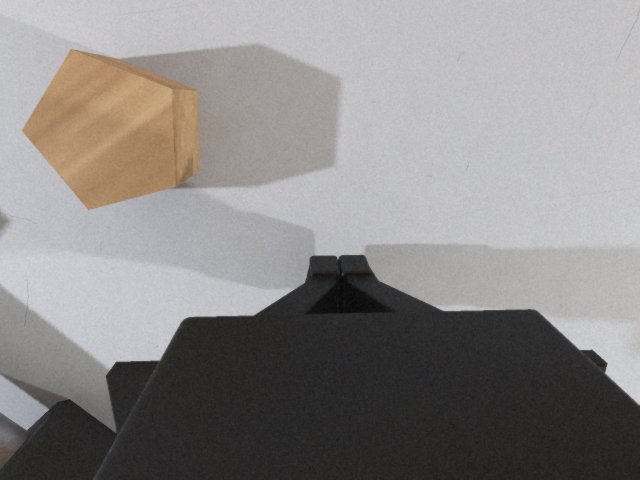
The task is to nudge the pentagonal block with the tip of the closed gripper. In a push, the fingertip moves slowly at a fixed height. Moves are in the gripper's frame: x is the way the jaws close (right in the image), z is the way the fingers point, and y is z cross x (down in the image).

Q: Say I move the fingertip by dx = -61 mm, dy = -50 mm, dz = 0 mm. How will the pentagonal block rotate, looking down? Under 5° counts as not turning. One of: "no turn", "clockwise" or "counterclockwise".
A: no turn

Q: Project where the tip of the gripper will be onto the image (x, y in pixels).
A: [146, 144]

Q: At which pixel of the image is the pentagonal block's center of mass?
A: [127, 131]

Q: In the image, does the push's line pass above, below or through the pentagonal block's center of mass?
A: Through it

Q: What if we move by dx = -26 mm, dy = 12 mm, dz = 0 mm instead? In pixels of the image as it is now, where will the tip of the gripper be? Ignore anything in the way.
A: [267, 317]
